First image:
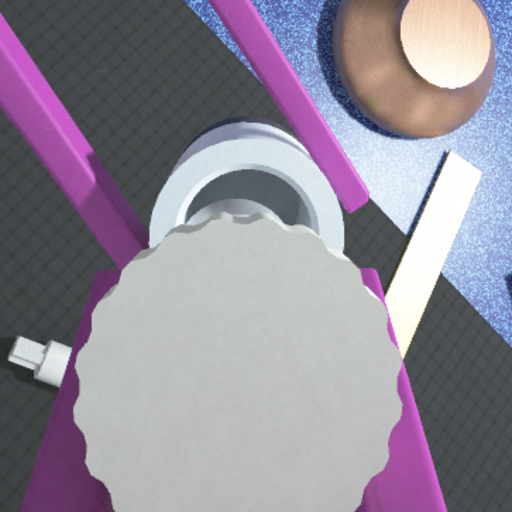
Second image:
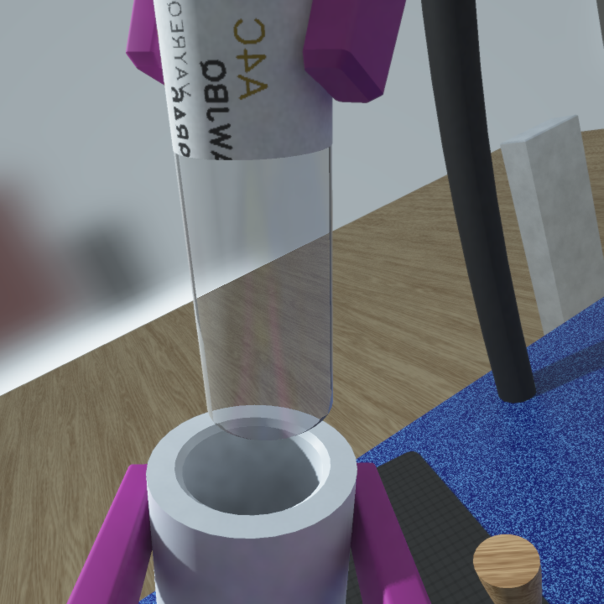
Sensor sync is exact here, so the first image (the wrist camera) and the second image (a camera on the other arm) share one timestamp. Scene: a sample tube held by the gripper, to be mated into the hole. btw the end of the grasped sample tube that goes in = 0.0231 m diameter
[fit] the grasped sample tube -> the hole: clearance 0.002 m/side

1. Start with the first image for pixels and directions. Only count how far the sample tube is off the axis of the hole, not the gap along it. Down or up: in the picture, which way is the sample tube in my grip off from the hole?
down

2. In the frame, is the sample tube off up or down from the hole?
down

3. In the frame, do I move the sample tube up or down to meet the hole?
up

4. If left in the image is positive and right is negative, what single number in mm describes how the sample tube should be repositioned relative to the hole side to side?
-3 mm

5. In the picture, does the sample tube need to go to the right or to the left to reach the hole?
It needs to go to the right.

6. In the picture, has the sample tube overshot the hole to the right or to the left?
It has overshot to the left.

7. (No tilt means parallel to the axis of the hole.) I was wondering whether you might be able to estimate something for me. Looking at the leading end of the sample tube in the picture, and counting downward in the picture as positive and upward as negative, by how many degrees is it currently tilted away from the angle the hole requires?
+6°
